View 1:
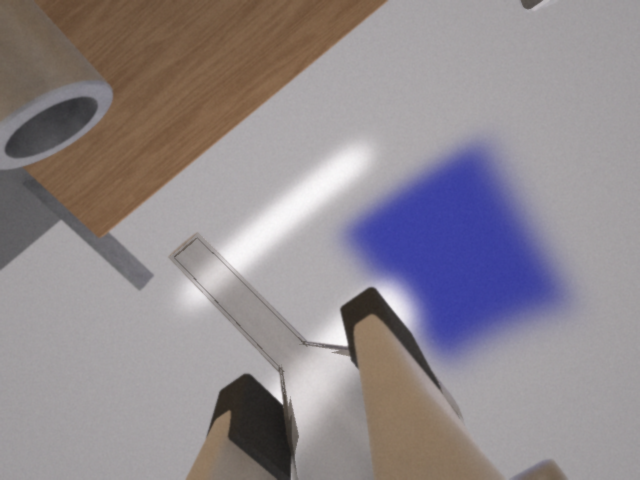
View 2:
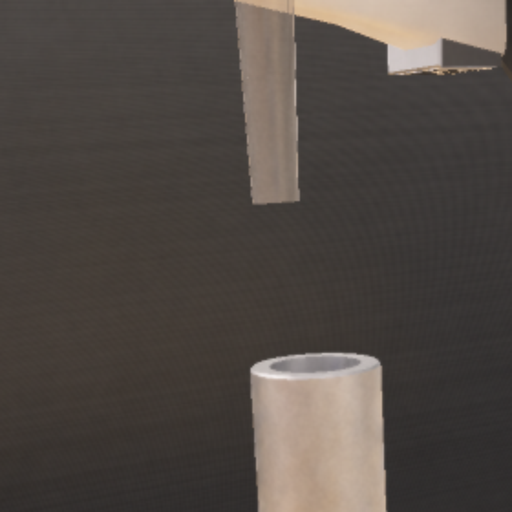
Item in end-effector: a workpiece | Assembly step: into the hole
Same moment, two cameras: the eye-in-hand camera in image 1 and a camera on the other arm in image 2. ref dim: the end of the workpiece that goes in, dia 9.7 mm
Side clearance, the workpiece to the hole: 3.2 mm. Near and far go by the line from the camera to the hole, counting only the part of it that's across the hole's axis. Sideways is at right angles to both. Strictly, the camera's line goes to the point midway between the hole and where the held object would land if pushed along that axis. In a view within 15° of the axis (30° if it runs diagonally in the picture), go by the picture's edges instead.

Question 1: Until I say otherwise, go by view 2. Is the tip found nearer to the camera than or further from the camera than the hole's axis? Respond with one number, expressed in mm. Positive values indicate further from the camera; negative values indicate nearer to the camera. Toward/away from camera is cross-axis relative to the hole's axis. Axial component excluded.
-2.1

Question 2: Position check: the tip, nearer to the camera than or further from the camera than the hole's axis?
Nearer

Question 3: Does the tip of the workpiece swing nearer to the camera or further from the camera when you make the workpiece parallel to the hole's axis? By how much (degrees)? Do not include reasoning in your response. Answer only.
0 deg

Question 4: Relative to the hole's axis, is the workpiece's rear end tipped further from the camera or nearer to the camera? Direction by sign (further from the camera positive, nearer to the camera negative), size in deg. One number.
0
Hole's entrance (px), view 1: [55, 128]
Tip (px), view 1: [183, 244]
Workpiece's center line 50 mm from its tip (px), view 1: [327, 391]
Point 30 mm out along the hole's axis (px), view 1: [184, 258]
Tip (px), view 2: [275, 202]
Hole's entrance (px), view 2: [315, 364]
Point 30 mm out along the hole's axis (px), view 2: [306, 188]
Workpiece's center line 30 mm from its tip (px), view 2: [265, 11]
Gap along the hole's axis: 28.2 mm
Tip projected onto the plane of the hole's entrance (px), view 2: [284, 367]
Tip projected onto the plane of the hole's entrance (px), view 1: [71, 131]
